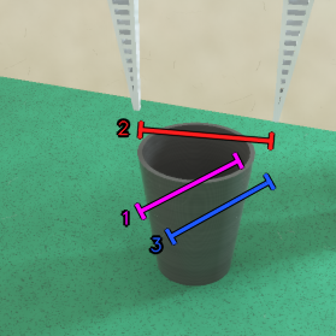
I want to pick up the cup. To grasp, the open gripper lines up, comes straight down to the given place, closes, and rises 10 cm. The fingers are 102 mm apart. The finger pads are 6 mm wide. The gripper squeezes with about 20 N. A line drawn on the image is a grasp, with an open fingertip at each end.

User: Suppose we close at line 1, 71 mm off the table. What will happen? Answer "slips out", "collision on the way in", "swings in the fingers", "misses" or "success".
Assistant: success
